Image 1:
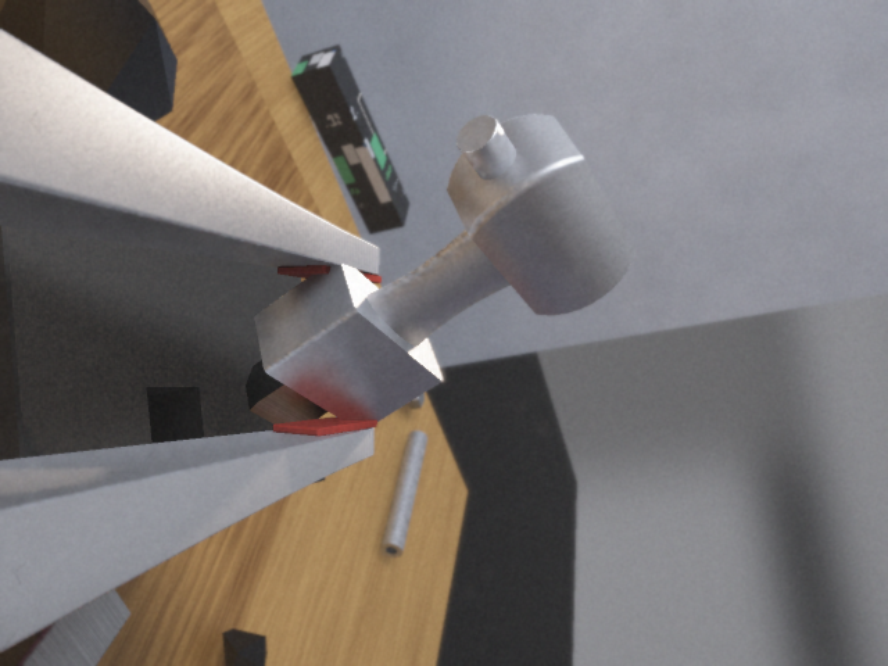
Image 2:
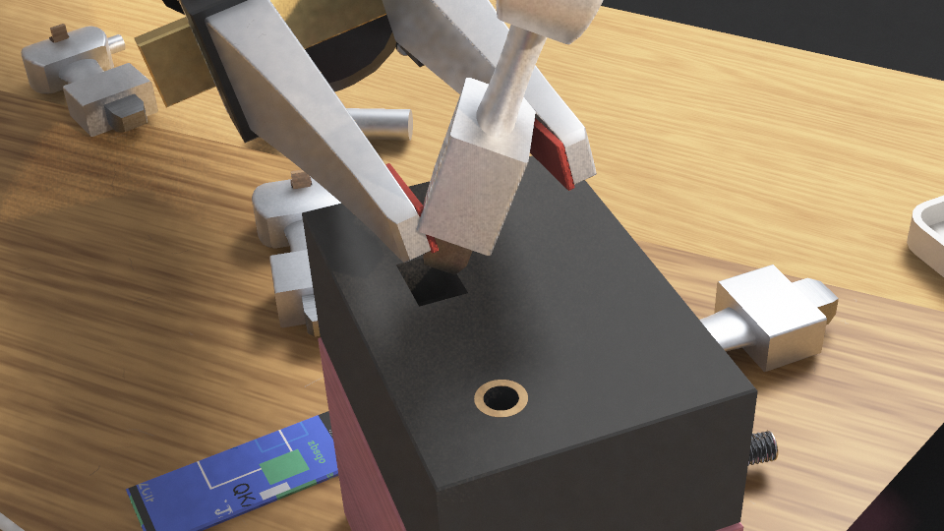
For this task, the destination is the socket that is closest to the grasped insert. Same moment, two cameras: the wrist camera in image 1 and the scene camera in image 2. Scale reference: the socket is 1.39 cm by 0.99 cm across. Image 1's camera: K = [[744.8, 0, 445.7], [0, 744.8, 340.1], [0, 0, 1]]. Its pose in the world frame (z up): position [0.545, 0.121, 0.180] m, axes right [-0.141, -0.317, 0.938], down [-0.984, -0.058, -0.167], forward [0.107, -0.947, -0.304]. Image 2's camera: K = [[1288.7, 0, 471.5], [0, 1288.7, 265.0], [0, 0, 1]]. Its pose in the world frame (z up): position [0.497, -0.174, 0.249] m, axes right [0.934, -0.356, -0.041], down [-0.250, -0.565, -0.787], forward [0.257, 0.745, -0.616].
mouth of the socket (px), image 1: (176,415)
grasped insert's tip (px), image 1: (263,407)
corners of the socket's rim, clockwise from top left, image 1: (146,387), (199,387), (204,440), (152,446)
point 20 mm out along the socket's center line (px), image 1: (276,398)
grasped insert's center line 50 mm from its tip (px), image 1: (493,254)
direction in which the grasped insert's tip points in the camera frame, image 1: [-0.82, 0.53, 0.23]
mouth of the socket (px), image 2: (431,278)
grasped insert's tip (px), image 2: (442,258)
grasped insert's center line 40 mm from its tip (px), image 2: (517,61)
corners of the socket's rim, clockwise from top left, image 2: (395,264), (443,252), (468,293), (419,306)
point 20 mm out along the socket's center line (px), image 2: (425,193)
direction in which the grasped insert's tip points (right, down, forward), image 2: [-0.32, 0.81, 0.48]
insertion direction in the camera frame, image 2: [0.04, 0.79, 0.62]
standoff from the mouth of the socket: 12 mm
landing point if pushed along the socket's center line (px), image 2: (445,307)
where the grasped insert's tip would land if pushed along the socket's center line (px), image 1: (209,415)

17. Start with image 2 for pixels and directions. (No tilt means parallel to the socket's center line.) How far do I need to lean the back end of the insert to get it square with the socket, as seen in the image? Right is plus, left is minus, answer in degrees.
-21°

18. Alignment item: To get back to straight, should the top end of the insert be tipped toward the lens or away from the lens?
The top end should be tipped 6° toward the lens.

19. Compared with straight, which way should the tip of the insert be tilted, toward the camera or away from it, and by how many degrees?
Away from the camera, 6°

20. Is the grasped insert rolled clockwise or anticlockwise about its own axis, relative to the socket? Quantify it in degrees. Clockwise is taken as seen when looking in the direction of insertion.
clockwise, 28°

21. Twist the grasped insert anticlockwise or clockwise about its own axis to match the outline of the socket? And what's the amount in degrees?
anticlockwise, 28°

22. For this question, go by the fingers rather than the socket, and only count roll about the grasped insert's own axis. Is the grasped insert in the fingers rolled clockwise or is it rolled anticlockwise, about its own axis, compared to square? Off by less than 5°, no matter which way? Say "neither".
clockwise

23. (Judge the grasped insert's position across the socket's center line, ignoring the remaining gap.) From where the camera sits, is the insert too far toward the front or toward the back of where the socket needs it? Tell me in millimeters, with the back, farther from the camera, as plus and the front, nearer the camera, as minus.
-9 mm

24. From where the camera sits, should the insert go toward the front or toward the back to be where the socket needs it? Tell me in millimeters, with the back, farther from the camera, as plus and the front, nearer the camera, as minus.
+9 mm
